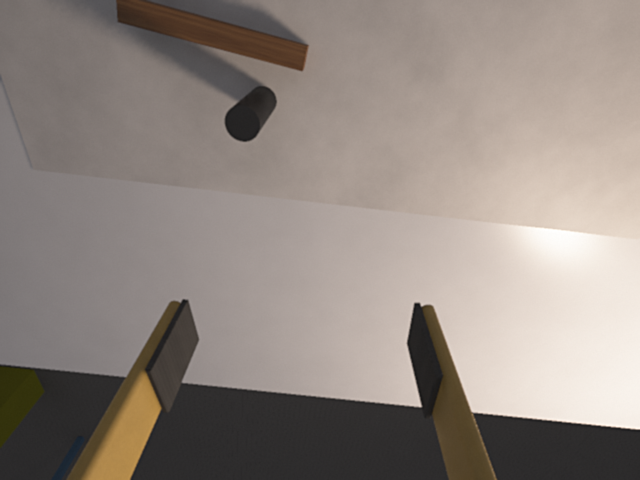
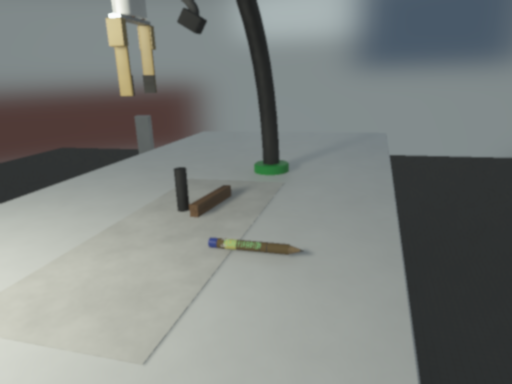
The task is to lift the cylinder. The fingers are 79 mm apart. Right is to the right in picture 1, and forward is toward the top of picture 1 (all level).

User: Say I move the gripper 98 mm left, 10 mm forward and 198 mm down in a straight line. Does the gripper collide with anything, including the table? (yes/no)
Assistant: no
